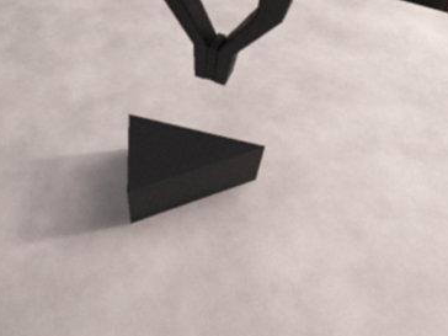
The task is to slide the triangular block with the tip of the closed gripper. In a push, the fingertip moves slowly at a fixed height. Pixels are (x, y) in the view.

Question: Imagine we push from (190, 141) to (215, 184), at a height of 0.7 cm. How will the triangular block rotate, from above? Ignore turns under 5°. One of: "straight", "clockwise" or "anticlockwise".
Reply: clockwise
